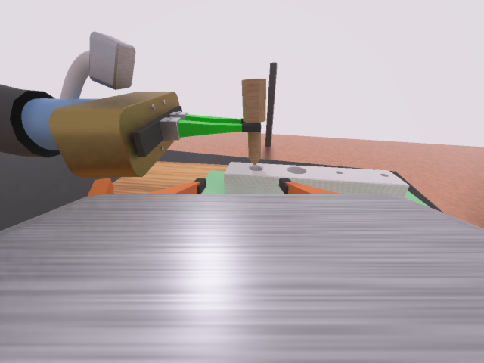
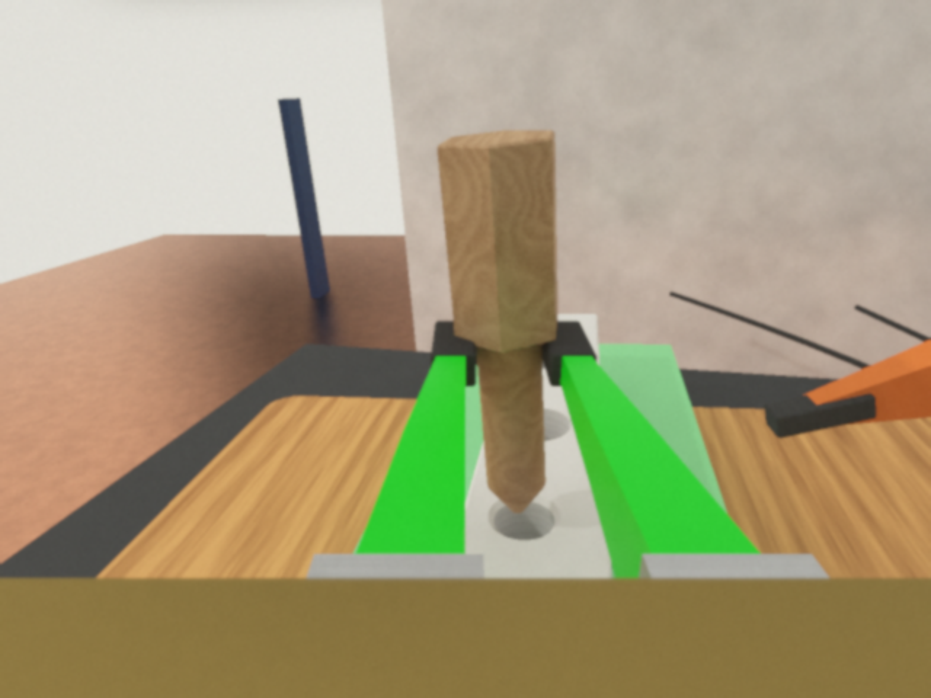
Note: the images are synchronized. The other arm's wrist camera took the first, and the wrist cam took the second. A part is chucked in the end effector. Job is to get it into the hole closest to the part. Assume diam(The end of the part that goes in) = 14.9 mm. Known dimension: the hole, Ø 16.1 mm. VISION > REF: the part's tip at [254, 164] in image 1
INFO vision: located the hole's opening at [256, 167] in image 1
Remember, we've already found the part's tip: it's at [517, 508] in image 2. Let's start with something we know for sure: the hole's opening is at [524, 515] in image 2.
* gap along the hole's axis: 3.9 mm

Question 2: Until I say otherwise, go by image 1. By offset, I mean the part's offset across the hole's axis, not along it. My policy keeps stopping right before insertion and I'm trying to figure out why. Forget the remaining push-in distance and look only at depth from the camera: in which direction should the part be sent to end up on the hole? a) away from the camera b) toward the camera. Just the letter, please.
b

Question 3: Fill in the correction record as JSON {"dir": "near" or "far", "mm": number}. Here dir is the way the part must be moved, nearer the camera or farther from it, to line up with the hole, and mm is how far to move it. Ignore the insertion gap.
{"dir": "near", "mm": 1.5}
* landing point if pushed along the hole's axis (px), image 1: [254, 167]
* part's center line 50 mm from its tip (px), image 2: [508, 332]
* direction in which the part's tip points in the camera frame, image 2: [0.08, 0.90, 0.42]
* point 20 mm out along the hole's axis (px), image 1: [256, 152]
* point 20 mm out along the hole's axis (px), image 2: [522, 450]
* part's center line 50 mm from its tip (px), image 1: [254, 122]
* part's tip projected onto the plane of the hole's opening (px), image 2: [518, 520]

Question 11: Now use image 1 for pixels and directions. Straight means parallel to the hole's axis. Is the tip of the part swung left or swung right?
It's swung right.
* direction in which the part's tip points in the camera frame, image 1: [0.04, 0.90, 0.43]

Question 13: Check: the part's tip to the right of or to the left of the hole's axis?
left
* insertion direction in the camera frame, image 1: [0.00, 0.89, 0.45]

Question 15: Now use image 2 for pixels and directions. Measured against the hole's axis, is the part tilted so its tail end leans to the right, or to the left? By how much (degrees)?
left, 1°
